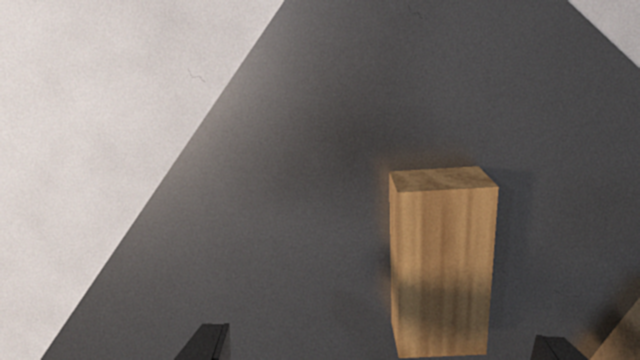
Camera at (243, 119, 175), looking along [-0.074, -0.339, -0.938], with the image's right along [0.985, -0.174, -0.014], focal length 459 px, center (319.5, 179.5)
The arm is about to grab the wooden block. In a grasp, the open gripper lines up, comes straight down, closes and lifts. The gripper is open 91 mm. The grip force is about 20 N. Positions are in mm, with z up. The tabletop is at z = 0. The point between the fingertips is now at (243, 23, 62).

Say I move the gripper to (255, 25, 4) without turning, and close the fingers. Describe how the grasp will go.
It's held firmly, and lifts cleanly.

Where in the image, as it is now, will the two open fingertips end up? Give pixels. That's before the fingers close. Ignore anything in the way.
(285, 238) and (503, 246)

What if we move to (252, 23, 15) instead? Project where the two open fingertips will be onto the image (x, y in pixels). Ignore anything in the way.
(276, 257) and (505, 265)

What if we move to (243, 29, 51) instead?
(232, 301) and (517, 311)
